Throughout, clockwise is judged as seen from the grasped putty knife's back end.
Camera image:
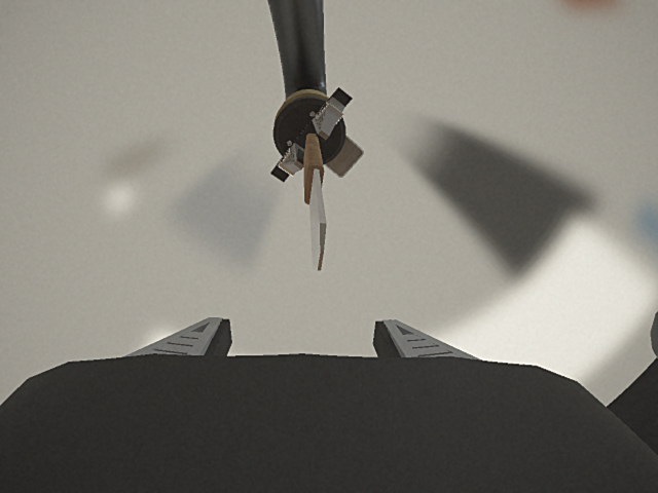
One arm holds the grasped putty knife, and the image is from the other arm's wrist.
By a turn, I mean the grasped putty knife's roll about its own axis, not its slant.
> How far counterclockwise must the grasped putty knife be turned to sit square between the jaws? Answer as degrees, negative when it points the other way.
30.7
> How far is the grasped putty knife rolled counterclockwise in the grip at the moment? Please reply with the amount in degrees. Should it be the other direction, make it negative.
-30.7
